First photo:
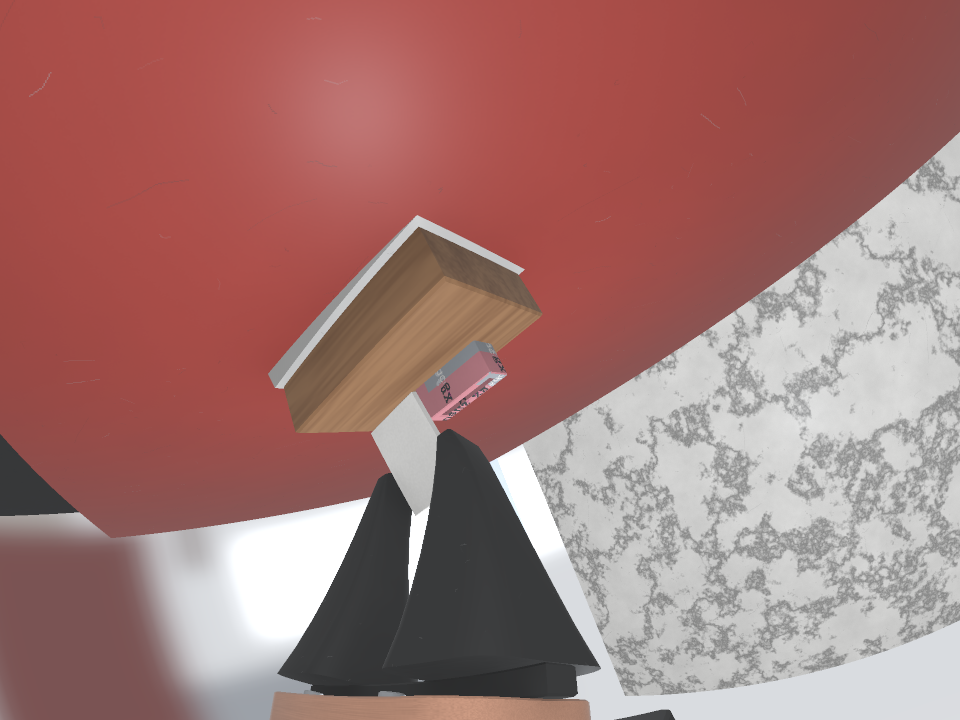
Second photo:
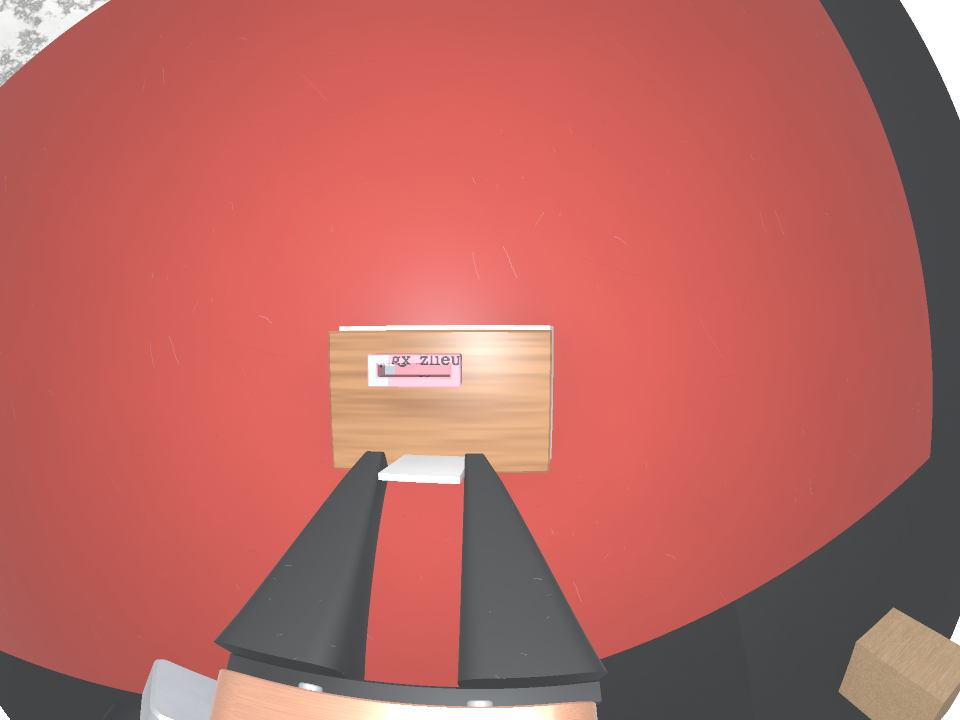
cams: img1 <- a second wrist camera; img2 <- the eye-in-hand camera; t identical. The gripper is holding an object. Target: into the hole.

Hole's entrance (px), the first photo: [467, 398]
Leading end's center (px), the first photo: [392, 413]
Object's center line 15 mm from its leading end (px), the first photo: [413, 452]
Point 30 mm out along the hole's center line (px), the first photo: [502, 470]
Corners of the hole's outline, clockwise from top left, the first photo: [440, 416], [488, 378], [495, 379], [447, 416]
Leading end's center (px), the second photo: [437, 458]
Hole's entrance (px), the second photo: [412, 370]
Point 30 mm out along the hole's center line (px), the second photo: [396, 377]
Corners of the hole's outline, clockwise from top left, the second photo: [377, 364], [449, 364], [449, 377], [377, 376]
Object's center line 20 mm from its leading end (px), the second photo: [426, 470]
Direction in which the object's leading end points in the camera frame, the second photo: [0.07, 0.04, 1.00]
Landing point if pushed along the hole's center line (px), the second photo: [437, 457]
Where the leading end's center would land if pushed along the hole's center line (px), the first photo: [390, 410]
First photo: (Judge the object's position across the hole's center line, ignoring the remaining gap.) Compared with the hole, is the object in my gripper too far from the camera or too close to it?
It's too close to the camera.
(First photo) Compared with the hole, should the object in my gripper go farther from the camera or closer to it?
It should go farther from the camera.
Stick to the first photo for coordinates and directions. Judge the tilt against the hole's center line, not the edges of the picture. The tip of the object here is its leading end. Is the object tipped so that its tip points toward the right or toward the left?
Its tip points toward the left.
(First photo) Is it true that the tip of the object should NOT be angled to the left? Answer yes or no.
yes
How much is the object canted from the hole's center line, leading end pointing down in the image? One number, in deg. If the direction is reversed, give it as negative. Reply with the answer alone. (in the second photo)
+5
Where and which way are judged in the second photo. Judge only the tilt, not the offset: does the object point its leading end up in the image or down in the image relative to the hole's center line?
Down
